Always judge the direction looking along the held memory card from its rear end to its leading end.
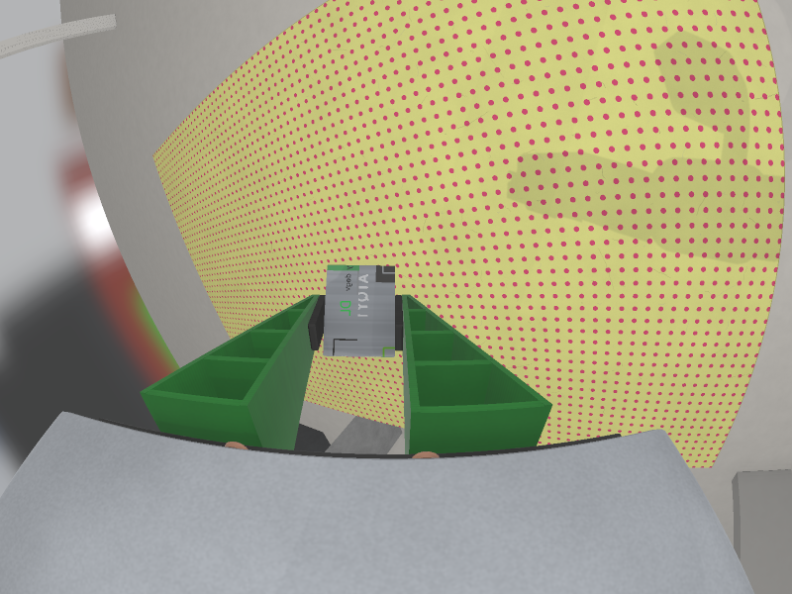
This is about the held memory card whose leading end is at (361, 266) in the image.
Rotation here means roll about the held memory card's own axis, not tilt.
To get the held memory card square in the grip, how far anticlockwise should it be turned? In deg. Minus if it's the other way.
+3
